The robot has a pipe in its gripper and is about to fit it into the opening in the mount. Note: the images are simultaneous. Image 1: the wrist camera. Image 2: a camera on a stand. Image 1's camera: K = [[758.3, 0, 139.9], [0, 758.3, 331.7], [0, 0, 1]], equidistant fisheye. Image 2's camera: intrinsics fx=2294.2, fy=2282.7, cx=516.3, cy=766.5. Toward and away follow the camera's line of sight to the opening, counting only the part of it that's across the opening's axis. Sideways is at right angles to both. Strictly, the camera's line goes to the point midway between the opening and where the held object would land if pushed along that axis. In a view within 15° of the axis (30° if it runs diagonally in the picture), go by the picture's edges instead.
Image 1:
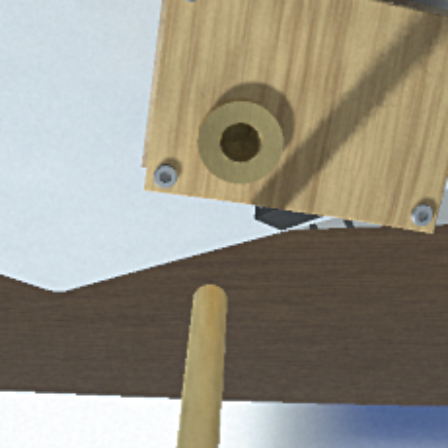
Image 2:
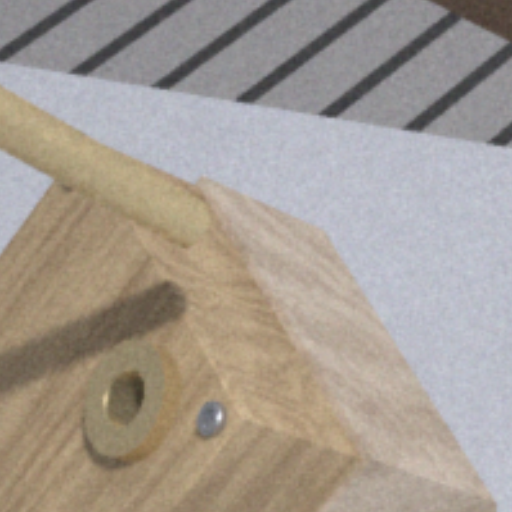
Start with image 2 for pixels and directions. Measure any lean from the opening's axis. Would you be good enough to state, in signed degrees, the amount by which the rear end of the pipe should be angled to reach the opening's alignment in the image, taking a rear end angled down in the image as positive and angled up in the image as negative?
+4°
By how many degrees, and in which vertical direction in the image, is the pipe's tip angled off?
4° down
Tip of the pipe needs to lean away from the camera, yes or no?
No
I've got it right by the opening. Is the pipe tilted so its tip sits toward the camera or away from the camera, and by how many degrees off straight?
Tip away from the camera, 6°
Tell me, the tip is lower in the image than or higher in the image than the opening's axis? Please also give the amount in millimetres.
higher, 34.0 mm
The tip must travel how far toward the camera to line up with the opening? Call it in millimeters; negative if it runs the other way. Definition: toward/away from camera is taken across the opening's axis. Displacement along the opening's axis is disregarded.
-21.2
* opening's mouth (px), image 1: [240, 143]
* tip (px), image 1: [210, 299]
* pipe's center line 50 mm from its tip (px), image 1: [199, 420]
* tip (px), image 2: [190, 223]
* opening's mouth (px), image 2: [123, 397]
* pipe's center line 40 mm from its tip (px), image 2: [29, 133]
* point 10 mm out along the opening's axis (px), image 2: [82, 383]
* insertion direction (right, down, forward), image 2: [0.64, 0.14, 0.75]
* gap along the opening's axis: 15.2 mm
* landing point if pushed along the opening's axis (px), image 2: [252, 250]
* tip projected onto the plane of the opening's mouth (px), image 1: [208, 276]
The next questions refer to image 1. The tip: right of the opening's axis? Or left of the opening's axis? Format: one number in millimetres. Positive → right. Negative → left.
-15.2
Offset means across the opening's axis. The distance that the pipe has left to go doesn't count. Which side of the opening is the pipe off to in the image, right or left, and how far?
Left, 15.2 mm
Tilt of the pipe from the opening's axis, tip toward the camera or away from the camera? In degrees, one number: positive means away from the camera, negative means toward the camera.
-5
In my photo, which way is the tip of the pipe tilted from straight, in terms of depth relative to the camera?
Toward the camera
